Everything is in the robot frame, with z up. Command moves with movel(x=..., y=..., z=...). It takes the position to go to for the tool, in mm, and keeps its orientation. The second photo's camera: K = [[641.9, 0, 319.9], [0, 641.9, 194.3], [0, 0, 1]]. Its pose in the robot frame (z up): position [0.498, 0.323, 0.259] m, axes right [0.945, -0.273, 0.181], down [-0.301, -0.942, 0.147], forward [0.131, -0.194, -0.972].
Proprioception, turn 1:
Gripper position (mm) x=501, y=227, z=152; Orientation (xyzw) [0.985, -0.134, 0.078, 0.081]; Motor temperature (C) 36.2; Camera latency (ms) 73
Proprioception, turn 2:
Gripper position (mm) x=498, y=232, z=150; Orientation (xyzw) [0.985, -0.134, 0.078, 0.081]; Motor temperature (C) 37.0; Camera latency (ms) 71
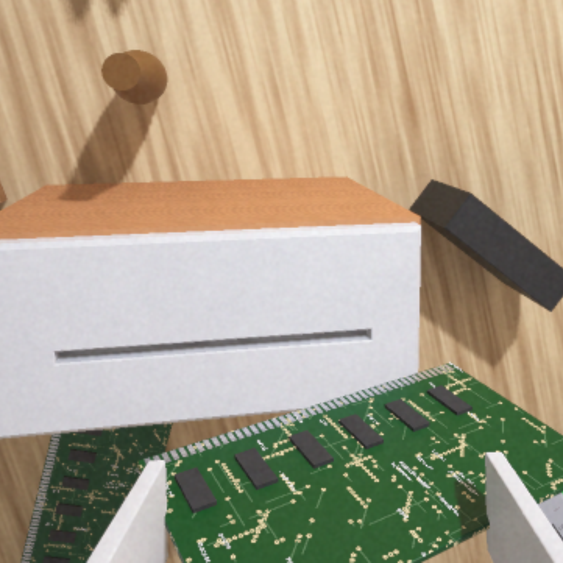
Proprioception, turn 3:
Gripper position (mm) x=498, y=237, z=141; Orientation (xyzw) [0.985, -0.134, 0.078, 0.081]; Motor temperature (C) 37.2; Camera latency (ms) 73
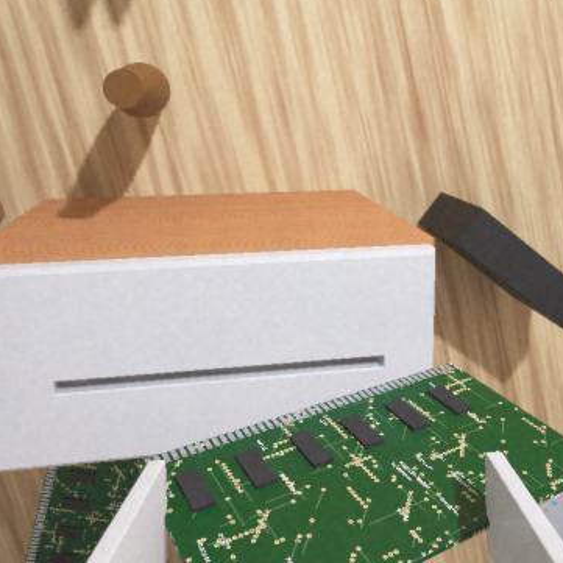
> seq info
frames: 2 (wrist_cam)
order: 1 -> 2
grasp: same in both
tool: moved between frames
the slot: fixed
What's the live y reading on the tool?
237 mm

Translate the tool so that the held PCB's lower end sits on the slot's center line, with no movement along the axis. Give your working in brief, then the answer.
Now at x=498, y=237, z=141
Move by x=-21, y=7, z=0
x: 498 - 21 = 477
y: 237 + 7 = 244
z: 141 + 0 = 141
So: movel(x=477, y=244, z=141)

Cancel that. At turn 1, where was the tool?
x=501, y=227, z=152
